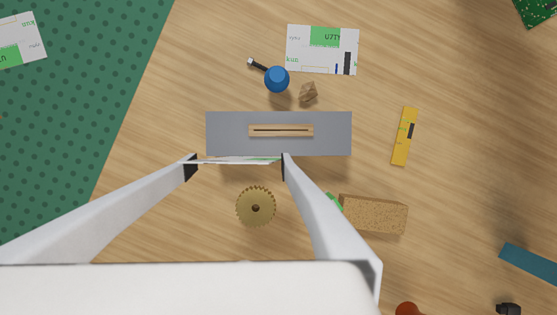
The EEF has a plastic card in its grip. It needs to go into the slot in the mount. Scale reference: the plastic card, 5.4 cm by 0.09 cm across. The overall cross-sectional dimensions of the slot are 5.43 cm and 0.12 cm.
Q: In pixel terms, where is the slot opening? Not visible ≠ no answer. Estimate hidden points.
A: [281, 130]

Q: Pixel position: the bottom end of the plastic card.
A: [259, 156]

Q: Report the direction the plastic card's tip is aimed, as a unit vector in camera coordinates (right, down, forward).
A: [0.17, -0.04, 0.98]

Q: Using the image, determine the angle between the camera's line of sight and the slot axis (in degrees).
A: 4°

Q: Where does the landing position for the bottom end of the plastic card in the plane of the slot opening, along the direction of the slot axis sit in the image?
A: [260, 155]

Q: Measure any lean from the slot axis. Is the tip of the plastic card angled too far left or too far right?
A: Too far right

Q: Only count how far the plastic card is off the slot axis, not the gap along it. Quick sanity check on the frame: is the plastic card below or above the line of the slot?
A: Below

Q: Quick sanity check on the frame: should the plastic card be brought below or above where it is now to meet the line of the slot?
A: Above

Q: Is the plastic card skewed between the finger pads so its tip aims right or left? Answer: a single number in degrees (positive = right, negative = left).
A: 11

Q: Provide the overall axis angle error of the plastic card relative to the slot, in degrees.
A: 11°
